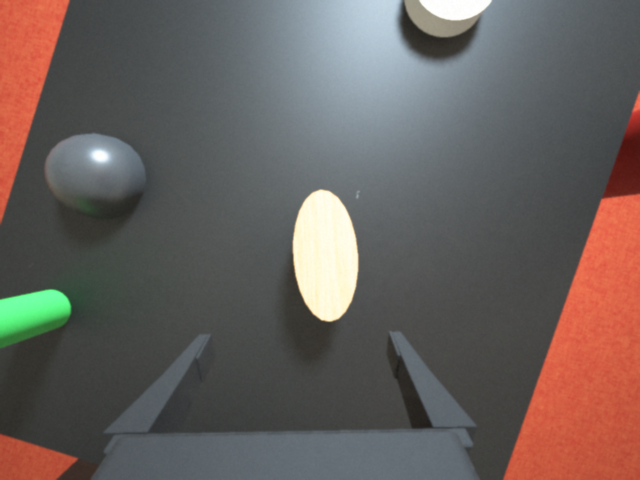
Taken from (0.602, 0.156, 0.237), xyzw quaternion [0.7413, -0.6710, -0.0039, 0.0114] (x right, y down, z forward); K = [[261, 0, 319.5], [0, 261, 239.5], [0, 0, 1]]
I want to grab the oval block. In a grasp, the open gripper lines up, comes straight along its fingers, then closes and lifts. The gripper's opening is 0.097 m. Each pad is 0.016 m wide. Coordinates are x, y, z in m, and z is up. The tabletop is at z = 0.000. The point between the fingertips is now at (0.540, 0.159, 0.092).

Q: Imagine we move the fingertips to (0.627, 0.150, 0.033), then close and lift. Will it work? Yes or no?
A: Yes

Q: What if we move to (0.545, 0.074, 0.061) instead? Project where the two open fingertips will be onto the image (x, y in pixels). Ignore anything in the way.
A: (357, 329) and (498, 327)

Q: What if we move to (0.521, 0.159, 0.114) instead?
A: (191, 404) and (395, 401)

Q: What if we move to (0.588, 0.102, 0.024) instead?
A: (322, 257) and (440, 256)

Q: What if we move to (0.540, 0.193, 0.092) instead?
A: (152, 339) and (326, 336)

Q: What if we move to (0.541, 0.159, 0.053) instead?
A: (235, 319) and (372, 318)

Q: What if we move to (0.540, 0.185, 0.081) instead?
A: (176, 333) and (338, 330)

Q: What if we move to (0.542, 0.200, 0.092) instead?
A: (141, 334) and (315, 331)

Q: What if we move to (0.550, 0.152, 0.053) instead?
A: (247, 307) and (383, 305)
